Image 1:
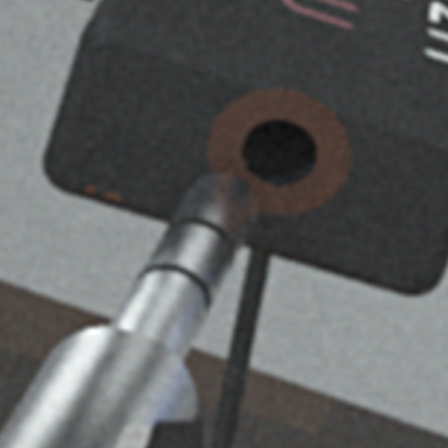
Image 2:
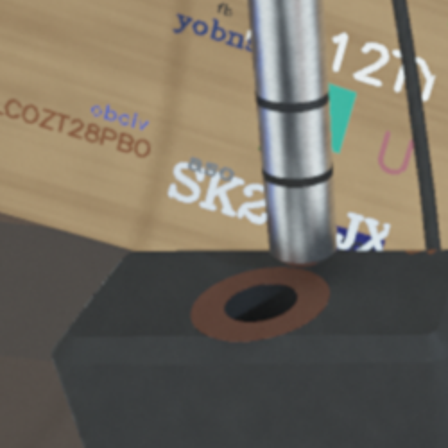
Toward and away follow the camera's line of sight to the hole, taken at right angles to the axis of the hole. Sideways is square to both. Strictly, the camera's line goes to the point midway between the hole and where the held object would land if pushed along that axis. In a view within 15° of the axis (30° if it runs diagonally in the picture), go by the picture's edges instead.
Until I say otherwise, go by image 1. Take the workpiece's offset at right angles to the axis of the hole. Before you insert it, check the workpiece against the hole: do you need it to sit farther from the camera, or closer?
Closer

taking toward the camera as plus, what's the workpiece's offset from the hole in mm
-4.7 mm

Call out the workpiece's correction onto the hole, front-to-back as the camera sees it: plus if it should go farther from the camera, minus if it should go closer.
-4.7 mm

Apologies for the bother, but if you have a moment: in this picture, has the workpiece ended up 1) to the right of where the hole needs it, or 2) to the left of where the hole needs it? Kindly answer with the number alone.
2

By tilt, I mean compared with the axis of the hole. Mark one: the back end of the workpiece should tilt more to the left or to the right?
right

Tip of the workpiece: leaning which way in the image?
Right

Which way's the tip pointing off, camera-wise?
Toward the camera.
